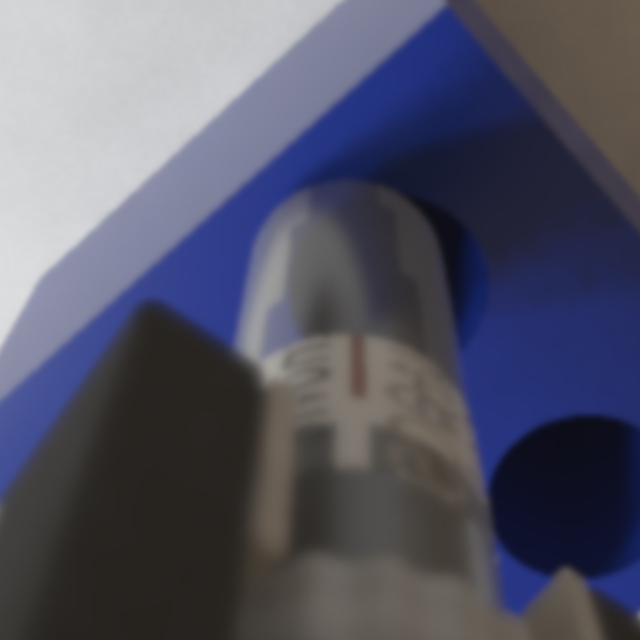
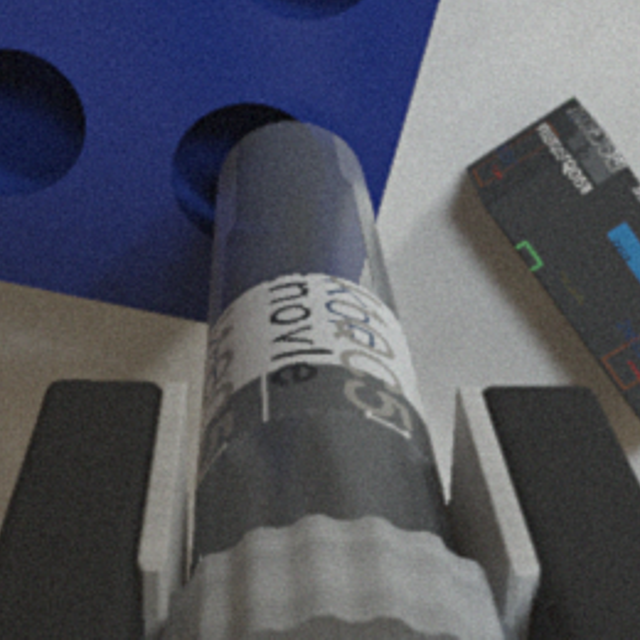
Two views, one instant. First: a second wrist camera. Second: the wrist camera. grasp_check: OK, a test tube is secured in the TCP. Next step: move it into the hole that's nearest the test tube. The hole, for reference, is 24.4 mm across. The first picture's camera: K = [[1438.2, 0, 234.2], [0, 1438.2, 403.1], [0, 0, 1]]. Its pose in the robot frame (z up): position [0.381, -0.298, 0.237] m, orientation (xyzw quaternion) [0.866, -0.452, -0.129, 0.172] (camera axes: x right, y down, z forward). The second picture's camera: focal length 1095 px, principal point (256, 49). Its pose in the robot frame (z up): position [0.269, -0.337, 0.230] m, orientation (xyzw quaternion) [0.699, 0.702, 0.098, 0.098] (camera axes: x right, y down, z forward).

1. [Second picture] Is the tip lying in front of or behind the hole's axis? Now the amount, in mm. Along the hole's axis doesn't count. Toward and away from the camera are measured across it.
0.5 mm behind
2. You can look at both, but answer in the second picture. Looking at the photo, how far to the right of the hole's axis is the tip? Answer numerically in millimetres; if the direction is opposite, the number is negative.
+6.6
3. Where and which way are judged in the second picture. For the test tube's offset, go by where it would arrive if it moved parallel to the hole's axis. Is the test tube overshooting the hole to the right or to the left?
right
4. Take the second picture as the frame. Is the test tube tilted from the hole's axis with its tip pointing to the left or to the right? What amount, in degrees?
0 degrees
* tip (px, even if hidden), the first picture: (345, 270)
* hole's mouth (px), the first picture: (388, 290)
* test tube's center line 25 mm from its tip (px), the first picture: (345, 349)
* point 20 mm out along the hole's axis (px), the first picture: (393, 353)
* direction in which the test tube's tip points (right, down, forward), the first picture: [0.07, -0.41, 0.91]
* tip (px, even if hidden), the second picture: (291, 188)
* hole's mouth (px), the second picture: (248, 175)
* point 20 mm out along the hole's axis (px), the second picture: (246, 231)
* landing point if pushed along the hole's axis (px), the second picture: (290, 177)
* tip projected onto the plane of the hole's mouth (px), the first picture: (345, 259)
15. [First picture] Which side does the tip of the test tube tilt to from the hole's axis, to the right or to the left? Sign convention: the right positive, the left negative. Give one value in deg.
0
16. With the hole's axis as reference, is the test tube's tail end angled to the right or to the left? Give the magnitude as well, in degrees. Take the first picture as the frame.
0 degrees
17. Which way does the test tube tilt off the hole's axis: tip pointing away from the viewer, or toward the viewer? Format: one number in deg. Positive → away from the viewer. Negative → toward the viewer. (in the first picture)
0
